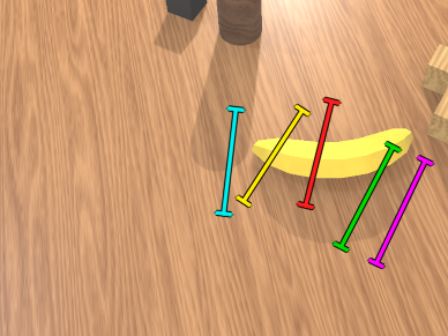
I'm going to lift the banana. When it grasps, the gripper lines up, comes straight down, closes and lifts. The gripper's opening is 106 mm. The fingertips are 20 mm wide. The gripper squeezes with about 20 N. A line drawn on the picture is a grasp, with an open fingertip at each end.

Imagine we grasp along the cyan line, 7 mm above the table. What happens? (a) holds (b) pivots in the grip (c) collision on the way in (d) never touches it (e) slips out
d
